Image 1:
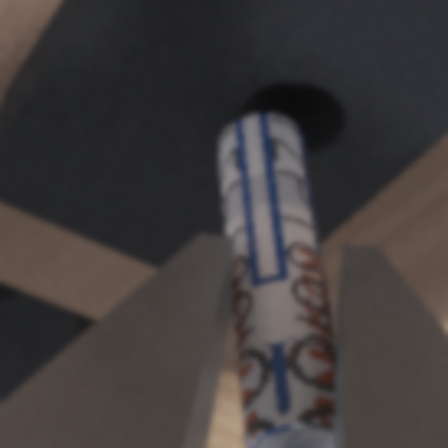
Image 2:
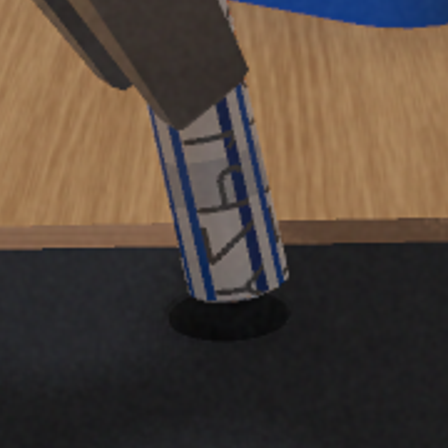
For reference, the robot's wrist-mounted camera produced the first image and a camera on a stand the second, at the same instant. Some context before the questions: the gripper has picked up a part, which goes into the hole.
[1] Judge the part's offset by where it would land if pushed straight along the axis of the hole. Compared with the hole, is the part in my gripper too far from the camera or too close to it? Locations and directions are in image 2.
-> It's too close to the camera.
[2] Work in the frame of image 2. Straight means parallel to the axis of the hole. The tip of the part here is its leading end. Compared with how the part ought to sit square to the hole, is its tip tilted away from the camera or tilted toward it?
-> Toward it
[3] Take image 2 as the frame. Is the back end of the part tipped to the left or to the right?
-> left
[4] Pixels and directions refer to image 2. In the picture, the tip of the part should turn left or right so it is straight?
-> left
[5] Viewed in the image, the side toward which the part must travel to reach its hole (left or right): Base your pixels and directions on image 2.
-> Left
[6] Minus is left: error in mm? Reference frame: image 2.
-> 1.4 mm
